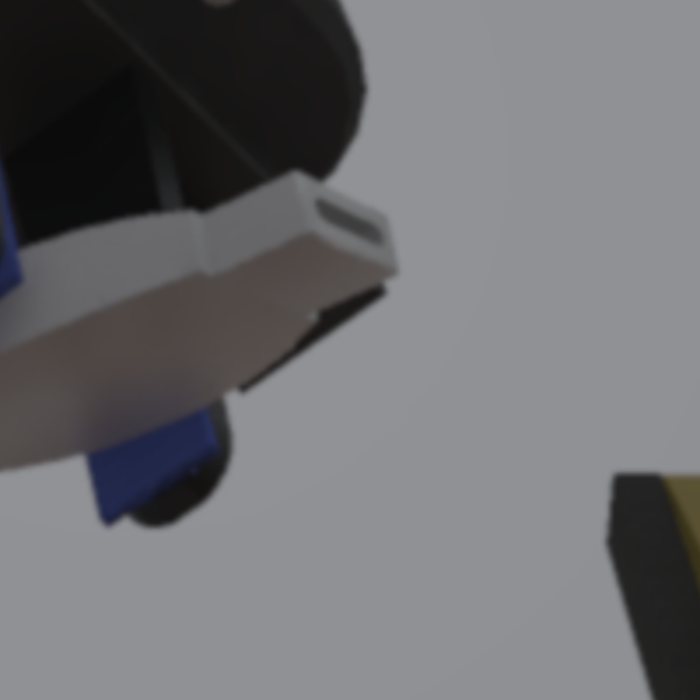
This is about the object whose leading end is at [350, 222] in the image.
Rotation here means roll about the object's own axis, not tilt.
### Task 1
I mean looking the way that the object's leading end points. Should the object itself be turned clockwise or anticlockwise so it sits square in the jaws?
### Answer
Anticlockwise
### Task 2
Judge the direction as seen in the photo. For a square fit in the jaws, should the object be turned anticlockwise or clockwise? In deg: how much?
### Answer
19.8° clockwise
